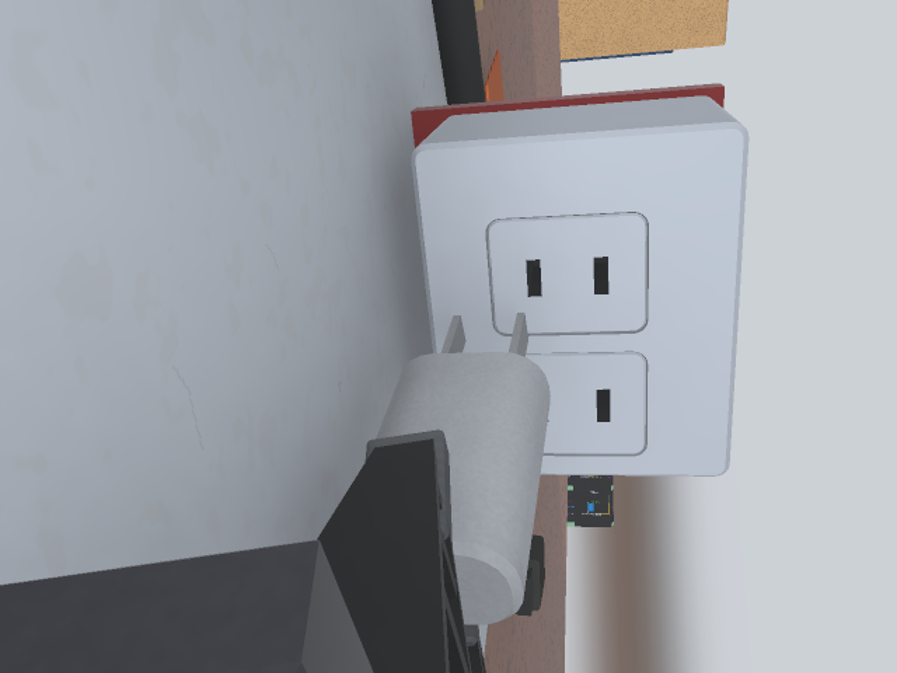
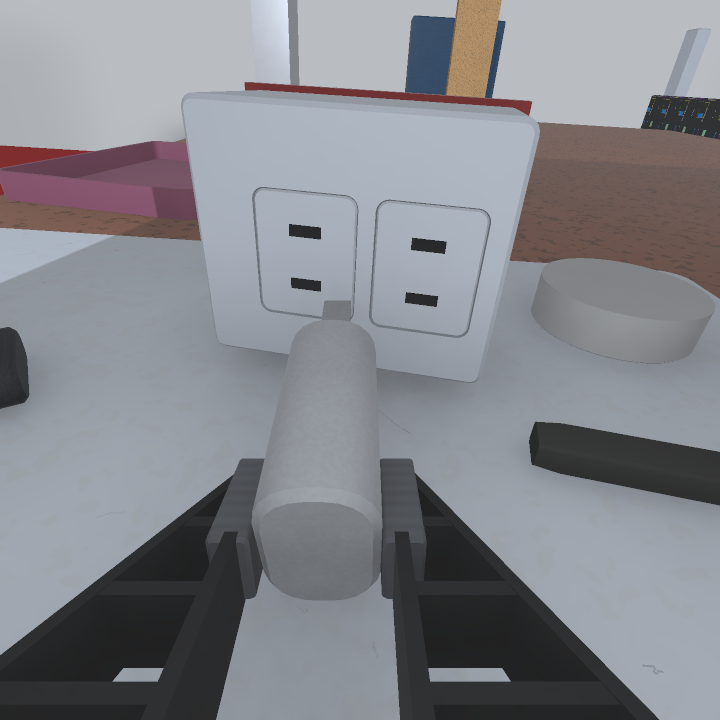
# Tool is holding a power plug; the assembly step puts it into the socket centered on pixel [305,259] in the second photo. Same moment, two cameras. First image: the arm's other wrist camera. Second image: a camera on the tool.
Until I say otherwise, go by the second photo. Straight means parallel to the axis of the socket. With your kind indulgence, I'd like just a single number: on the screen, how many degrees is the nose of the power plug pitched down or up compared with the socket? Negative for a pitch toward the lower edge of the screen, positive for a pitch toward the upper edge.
+4°

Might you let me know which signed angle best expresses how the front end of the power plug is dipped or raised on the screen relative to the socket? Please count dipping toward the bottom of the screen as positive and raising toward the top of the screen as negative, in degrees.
-4°

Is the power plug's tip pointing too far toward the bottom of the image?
No

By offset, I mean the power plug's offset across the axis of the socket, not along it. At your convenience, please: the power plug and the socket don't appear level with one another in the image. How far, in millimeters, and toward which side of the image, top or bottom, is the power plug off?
Toward the bottom, 15.6 mm

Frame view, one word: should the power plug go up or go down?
up

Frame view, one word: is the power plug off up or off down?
down

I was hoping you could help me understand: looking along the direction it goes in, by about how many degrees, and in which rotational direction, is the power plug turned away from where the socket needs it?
3° counterclockwise

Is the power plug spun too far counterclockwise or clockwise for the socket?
Counterclockwise

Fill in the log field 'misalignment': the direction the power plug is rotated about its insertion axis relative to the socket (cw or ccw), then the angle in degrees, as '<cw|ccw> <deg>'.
ccw 3

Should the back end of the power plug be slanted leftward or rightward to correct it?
It should be slanted leftward.

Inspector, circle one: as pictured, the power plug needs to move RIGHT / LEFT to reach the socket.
Left

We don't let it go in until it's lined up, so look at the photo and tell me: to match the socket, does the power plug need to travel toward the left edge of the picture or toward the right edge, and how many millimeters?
Toward the left edge, 8.1 mm

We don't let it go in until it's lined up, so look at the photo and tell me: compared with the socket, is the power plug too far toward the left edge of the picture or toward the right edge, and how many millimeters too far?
Toward the right edge, 8.1 mm
